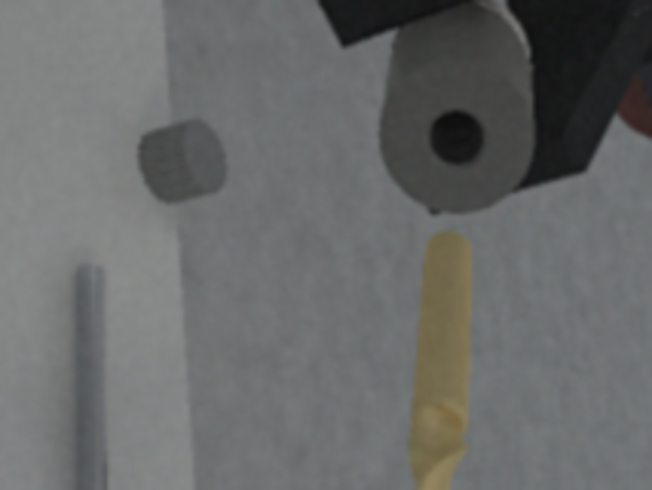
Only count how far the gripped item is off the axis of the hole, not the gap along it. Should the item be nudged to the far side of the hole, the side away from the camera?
No
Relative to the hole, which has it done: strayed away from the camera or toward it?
away
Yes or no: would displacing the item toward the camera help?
Yes
